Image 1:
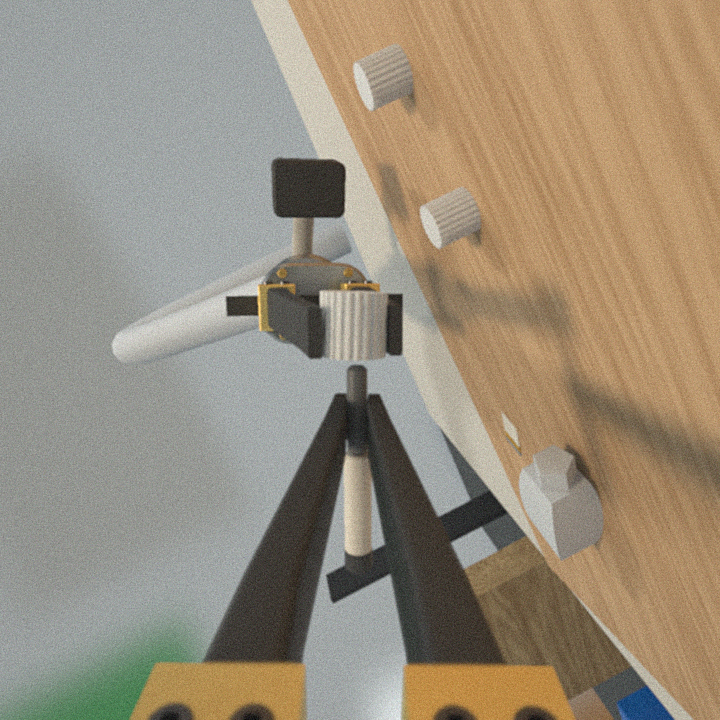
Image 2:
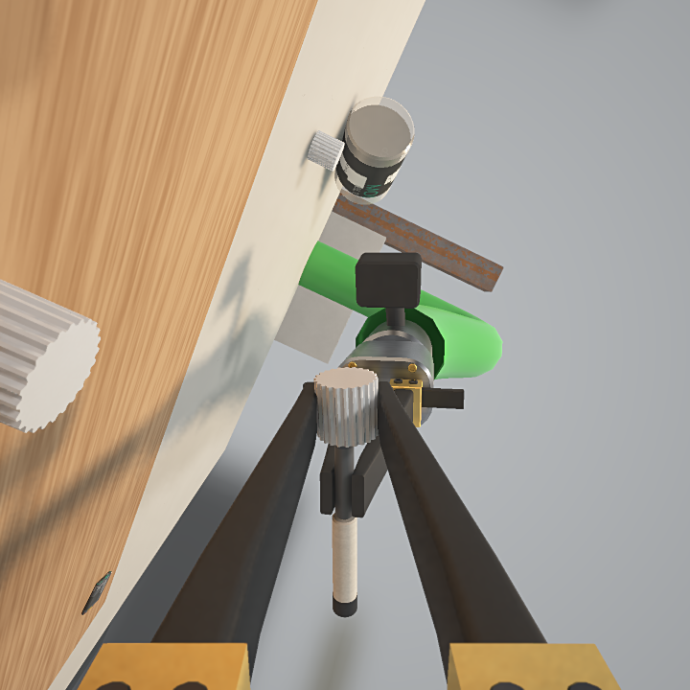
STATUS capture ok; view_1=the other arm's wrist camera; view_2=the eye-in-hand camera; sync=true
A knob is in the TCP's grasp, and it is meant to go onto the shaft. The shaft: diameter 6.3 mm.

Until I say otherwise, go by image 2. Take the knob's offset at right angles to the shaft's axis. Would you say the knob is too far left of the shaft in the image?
No

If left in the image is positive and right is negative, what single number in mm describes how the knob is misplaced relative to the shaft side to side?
-1.3 mm

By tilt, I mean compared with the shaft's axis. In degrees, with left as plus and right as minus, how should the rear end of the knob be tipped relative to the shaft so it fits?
-2°

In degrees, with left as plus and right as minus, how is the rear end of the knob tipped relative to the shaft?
+2°
